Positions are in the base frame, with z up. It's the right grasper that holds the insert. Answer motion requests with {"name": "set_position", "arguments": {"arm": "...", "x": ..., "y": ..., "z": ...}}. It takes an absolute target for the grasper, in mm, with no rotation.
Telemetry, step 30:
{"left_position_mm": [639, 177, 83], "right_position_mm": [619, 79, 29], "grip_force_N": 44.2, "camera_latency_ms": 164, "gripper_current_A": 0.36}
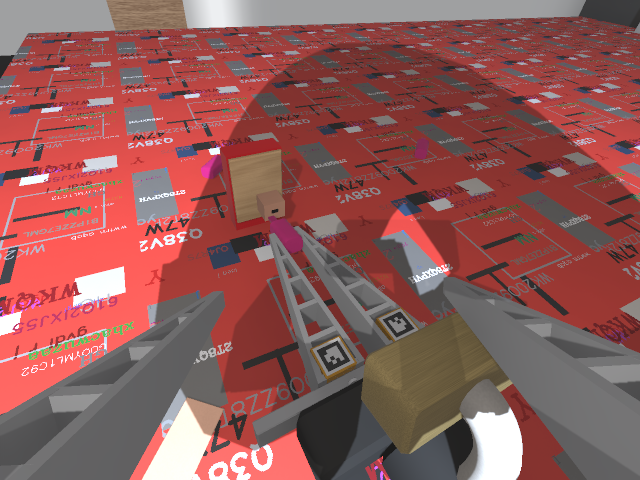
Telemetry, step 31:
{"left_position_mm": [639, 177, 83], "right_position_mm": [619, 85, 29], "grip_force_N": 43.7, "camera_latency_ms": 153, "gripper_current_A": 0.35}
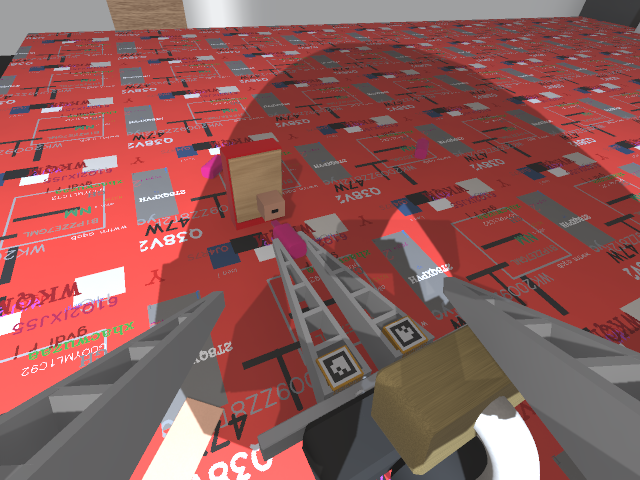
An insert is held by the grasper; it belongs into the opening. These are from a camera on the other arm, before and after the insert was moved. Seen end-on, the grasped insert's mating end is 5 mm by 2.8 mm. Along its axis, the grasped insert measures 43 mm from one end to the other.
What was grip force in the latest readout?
43.7 N
